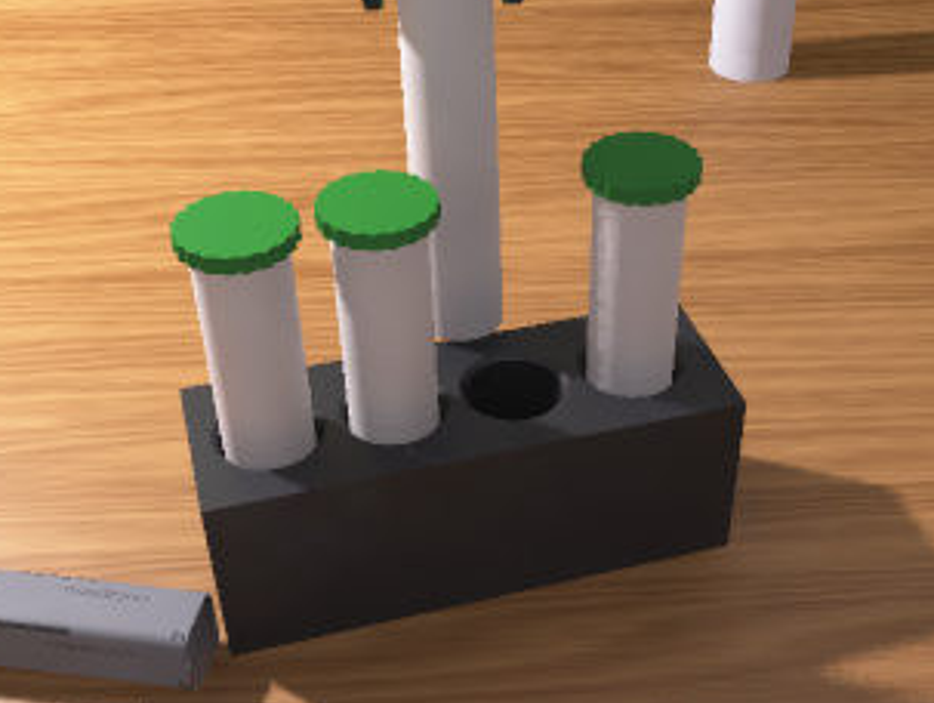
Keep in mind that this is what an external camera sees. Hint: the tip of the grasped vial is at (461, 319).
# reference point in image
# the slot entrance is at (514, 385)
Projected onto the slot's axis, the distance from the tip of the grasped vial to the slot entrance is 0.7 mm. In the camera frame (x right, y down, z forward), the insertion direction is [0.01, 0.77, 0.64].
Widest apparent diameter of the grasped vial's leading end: 74 px
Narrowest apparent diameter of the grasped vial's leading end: 41 px
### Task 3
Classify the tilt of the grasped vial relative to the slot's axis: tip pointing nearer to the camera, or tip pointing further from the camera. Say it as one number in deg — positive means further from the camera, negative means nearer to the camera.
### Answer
-2
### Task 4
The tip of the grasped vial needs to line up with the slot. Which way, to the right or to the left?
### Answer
Right
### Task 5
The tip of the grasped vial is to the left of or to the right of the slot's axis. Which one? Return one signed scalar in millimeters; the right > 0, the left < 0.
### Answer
-17
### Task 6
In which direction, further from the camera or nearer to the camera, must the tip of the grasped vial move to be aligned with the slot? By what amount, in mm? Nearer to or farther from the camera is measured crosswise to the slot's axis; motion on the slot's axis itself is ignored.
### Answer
Nearer, 36 mm
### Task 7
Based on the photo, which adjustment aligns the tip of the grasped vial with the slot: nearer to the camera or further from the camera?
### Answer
Nearer
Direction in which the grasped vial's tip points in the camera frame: [0.02, 0.80, 0.61]
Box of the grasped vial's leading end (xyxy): [424, 299, 498, 340]
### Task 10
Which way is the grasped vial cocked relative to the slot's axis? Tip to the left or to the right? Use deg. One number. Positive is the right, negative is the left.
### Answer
1
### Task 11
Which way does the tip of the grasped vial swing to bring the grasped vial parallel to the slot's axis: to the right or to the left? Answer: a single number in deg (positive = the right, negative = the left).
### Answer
-1
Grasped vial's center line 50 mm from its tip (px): (455, 188)
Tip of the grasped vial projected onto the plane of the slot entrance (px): (462, 321)
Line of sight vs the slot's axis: 51 degrees
